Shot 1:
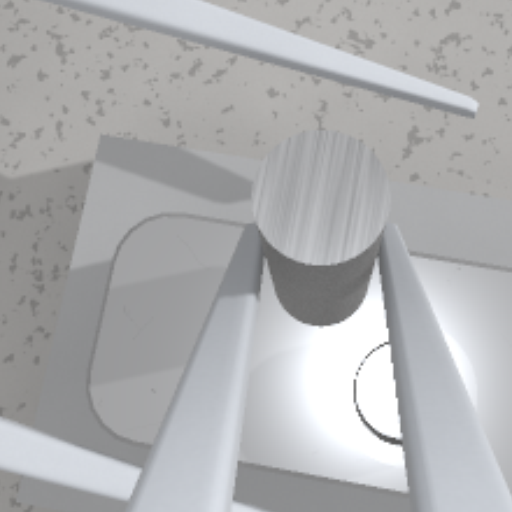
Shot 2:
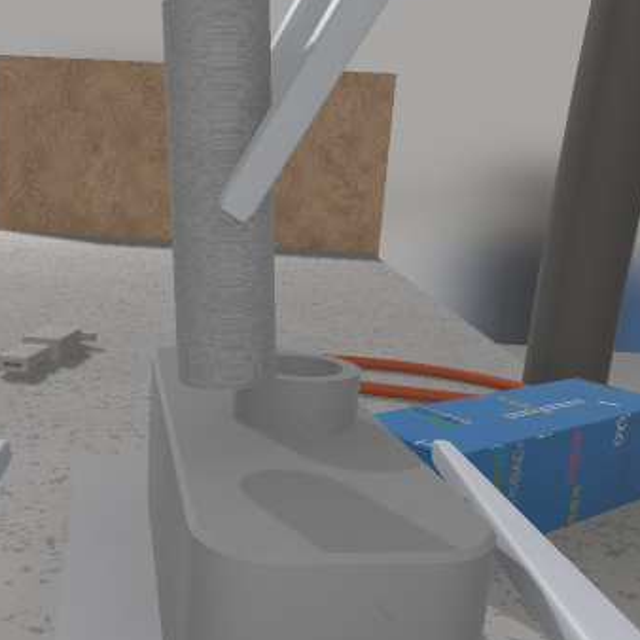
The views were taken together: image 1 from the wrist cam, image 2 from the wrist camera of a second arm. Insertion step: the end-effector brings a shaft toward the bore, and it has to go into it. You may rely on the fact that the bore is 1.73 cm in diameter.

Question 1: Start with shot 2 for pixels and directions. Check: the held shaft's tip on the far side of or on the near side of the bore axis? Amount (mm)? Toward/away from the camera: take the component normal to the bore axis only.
Near side, 20 mm
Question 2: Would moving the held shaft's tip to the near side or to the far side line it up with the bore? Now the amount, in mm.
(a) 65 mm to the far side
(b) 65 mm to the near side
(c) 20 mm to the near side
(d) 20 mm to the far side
d
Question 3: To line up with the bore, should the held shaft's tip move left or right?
Right
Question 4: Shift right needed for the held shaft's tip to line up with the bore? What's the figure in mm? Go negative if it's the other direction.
12
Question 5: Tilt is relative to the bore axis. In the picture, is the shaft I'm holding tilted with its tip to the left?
No
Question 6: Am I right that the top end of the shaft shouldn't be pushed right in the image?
No
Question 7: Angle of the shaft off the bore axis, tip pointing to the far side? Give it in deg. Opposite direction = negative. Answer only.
-1
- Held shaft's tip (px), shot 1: (321, 278)
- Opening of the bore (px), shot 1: (405, 391)
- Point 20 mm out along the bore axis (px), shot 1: (408, 393)
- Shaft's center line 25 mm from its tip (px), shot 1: (321, 249)
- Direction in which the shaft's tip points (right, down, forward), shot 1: [0.00, 0.31, 0.95]
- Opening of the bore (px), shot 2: (297, 365)
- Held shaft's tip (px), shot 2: (227, 378)
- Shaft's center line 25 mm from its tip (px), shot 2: (222, 223)
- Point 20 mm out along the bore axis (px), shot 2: (305, 258)
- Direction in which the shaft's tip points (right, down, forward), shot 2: [0.03, 0.98, 0.20]
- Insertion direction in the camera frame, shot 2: [-0.05, 0.97, 0.23]
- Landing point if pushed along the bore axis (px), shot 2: (226, 387)
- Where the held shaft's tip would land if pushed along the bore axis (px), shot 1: (321, 279)
